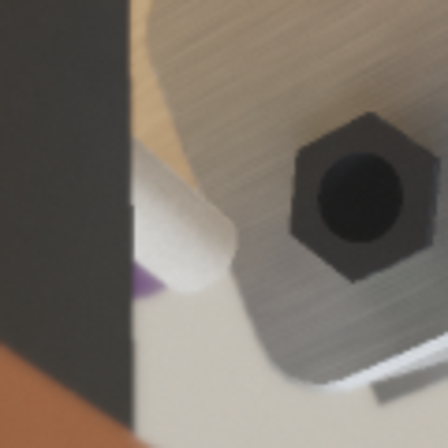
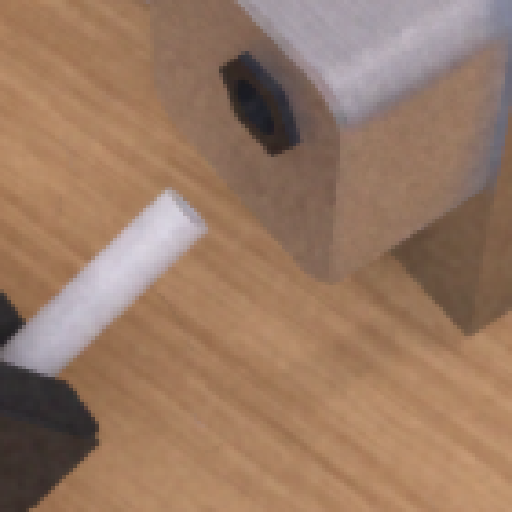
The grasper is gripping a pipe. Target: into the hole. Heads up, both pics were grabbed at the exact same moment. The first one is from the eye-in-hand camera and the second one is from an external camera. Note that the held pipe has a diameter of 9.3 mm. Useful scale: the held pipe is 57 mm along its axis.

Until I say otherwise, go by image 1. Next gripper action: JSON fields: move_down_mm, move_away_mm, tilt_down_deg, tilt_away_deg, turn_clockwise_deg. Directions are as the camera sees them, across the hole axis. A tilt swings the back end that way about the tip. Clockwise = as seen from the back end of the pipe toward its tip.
{"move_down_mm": -5.9, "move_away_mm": -8.8, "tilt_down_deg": 29, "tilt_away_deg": -12, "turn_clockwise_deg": 0}
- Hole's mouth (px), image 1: [360, 197]
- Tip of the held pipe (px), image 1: [199, 253]
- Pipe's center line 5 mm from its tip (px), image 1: [171, 230]
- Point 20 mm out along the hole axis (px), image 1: [282, 195]
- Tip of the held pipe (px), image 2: [187, 209]
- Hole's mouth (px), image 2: [254, 107]
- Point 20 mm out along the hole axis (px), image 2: [154, 167]
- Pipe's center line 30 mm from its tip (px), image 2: [52, 338]
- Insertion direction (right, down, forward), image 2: [0.82, -0.46, 0.34]
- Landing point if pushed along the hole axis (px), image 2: [294, 143]
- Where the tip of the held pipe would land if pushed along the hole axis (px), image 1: [290, 249]

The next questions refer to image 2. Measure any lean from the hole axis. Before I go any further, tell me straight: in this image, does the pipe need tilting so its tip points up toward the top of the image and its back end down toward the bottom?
No

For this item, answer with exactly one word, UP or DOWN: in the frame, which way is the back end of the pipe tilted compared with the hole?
DOWN
